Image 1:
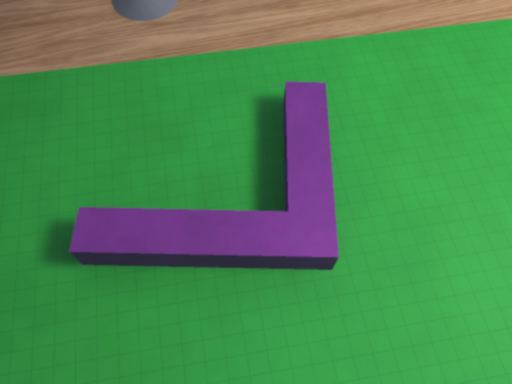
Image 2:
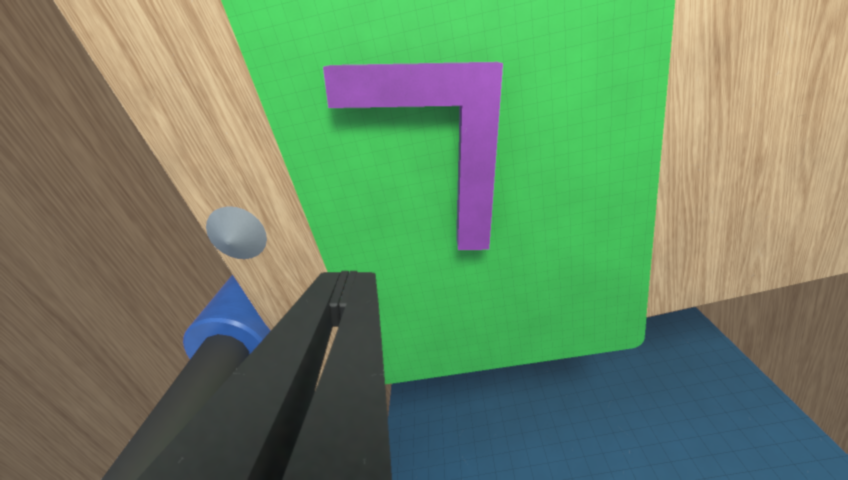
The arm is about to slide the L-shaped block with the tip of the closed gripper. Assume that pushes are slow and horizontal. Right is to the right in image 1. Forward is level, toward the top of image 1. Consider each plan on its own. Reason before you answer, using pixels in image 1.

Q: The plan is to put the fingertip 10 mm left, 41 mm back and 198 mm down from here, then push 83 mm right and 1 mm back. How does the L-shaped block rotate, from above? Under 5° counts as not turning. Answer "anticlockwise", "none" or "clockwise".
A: Center of mass: (249, 201)
Path: (233, 198) to (369, 201)
Looking along the push, its line passes 1 mm right of the center of mass.
That leaves almost no lever to turn it.
Answer: none

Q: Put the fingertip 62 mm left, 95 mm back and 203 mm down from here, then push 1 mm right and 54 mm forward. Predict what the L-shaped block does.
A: Center of mass: (249, 201)
Path: (138, 286) to (149, 200)
Looking along the push, its line passes 61 mm left of the center of mass.
Pushing on the left turns it clockwise.
Answer: It slides, and turns clockwise by about 25° (seen from above).

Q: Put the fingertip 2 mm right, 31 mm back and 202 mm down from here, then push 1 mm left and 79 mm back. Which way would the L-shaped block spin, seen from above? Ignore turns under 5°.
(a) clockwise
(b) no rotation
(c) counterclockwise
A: Center of mass: (249, 201)
Path: (251, 187) to (249, 314)
Looking along the push, its line passes 1 mm left of the center of mass.
That leaves almost no lever to turn it.
Answer: b

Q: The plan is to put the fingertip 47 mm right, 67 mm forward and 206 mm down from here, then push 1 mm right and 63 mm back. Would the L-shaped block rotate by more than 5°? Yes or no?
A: Center of mass: (249, 201)
Path: (313, 73) to (320, 143)
Looking along the push, its line passes 48 mm left of the center of mass.
Pushing on the left turns it clockwise.
Answer: Yes

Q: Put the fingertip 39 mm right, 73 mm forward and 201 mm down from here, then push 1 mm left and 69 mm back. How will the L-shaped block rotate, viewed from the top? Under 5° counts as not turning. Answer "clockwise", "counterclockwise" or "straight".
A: Center of mass: (249, 201)
Path: (303, 61) to (306, 140)
Looking along the push, its line passes 37 mm left of the center of mass.
Pushing on the left turns it clockwise.
Answer: clockwise

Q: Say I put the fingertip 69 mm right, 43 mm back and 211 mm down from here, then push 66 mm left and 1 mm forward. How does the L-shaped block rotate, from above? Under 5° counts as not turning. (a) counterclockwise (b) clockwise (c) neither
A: Center of mass: (249, 201)
Path: (356, 212) to (253, 209)
Looking along the push, its line passes 2 mm left of the center of mass.
That leaves almost no lever to turn it.
Answer: c
